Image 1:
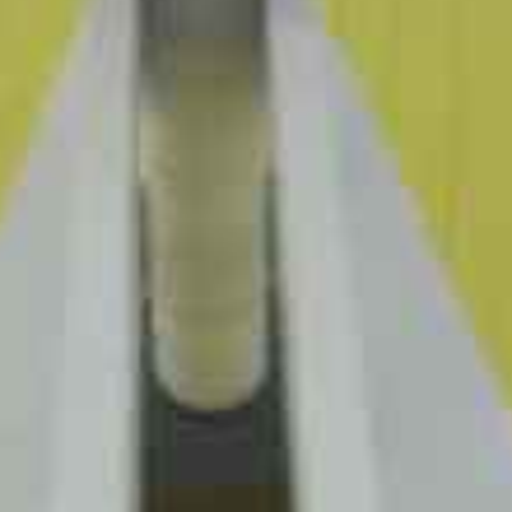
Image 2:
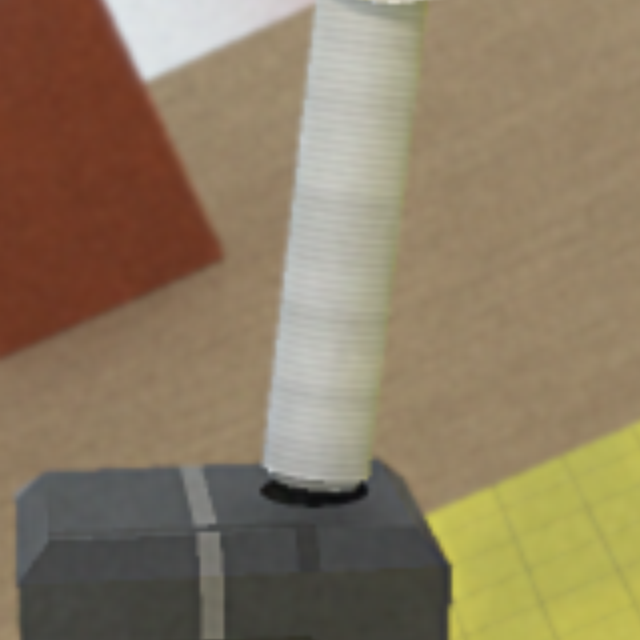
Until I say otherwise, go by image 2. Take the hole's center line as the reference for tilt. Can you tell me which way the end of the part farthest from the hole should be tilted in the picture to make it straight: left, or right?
Left

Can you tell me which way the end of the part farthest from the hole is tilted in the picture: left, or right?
Right

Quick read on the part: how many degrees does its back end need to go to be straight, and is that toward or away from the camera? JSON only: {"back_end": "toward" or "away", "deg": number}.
{"back_end": "toward", "deg": 6}
